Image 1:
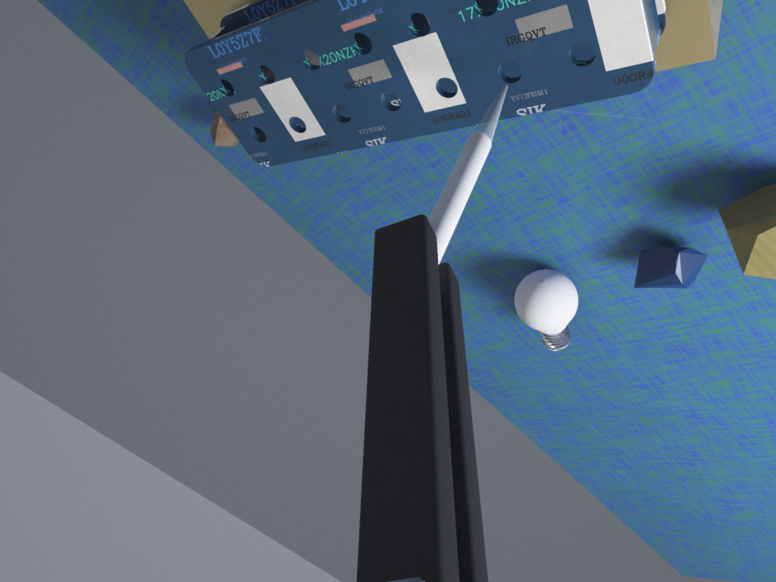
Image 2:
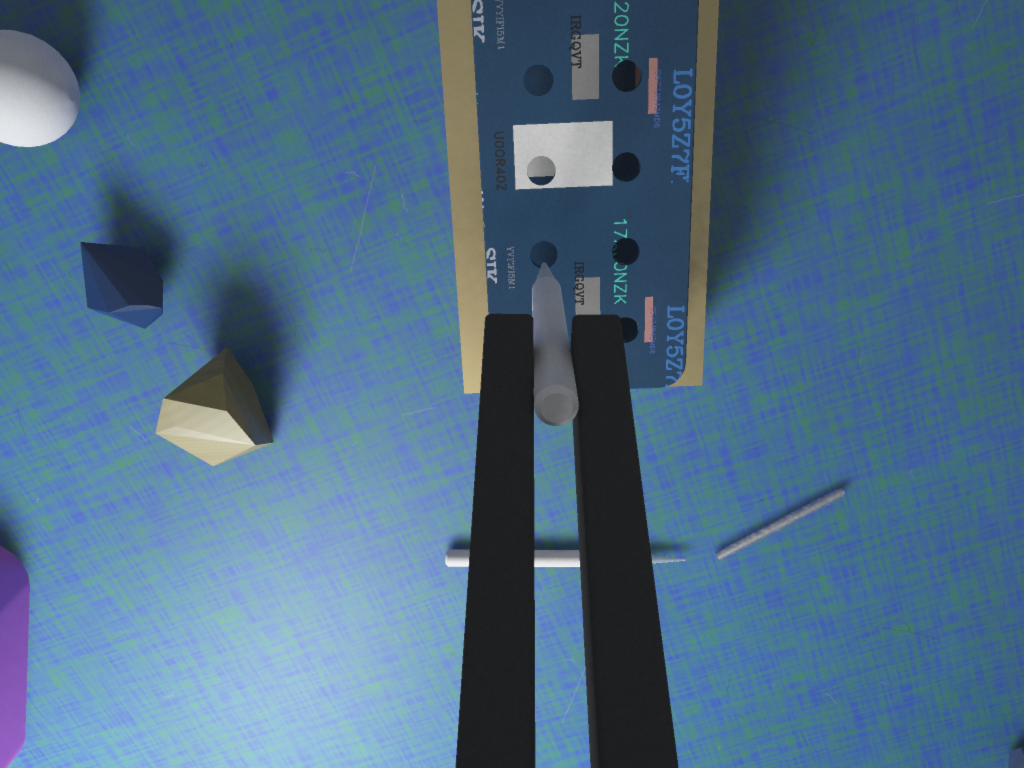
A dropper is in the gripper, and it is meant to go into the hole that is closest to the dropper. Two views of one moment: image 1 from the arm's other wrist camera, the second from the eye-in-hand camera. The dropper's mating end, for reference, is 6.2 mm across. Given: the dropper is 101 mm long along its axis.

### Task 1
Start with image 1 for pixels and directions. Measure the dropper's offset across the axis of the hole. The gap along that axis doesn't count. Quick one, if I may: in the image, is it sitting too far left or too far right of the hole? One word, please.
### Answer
right
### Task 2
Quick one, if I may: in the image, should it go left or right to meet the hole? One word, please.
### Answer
left
